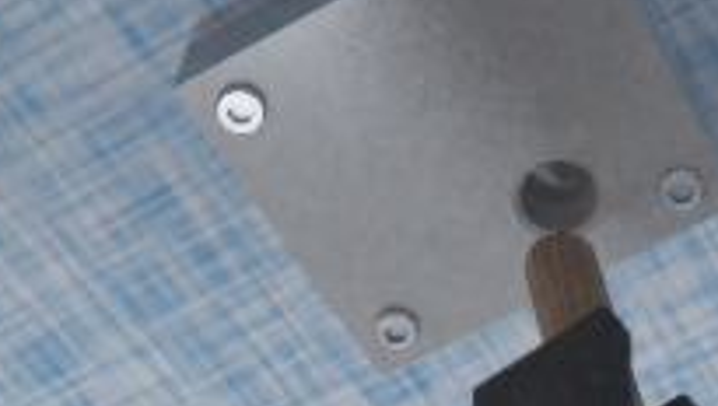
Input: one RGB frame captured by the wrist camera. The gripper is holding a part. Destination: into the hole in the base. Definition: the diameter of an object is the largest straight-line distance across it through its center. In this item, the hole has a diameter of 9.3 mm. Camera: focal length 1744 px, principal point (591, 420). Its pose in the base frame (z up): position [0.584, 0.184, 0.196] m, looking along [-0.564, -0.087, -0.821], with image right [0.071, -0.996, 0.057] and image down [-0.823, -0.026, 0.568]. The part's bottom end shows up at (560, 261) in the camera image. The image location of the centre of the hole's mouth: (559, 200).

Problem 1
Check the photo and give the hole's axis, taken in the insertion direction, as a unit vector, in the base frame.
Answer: [0.00, 0.00, -1.00]
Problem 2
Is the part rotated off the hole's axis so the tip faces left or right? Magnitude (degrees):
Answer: left, 4.9 deg
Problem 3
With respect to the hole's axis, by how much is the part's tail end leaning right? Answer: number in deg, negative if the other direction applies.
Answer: 4.9
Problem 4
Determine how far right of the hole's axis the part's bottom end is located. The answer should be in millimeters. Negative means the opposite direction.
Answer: -0.6
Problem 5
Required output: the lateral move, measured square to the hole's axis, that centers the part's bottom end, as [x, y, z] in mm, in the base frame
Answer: [3.5, -0.1, 0.0]
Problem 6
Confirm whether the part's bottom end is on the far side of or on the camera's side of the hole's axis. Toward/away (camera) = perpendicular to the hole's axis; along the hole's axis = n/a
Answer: far side
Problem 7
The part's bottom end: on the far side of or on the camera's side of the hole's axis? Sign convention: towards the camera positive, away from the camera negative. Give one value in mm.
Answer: -3.4
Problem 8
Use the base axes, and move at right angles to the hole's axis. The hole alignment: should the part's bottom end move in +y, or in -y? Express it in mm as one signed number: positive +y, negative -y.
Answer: -0.1
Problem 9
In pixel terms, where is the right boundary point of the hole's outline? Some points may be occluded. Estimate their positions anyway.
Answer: (598, 197)
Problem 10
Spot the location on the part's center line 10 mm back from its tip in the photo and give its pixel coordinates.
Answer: (571, 301)
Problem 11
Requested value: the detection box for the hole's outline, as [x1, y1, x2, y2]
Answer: [520, 164, 598, 234]
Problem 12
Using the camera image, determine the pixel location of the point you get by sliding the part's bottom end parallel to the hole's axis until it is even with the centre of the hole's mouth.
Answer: (557, 226)
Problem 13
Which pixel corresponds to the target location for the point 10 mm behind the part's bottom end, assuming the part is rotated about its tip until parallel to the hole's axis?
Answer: (563, 306)
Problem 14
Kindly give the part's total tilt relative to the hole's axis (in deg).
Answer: 5.6 deg
